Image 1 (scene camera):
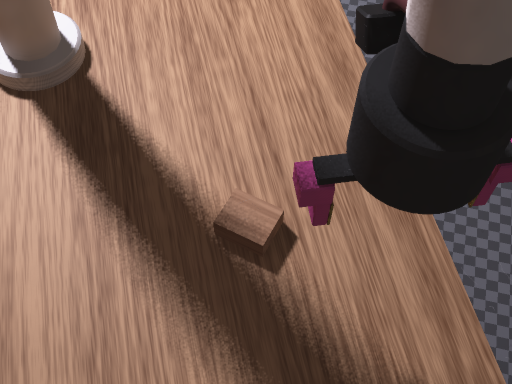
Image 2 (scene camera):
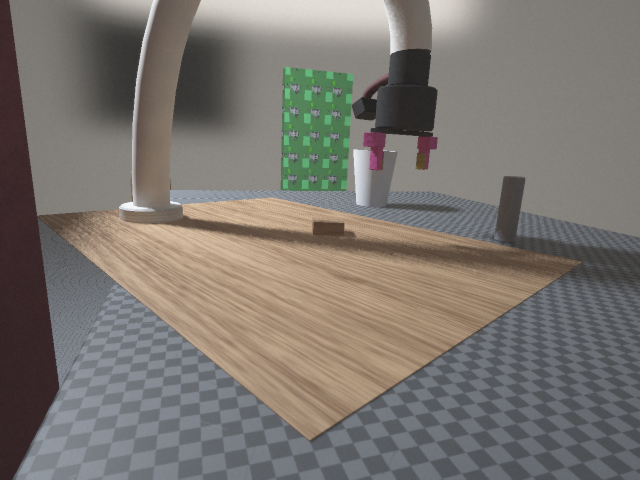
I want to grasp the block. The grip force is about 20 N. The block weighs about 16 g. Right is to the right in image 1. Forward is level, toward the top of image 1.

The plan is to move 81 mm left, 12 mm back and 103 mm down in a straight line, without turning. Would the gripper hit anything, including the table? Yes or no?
Yes
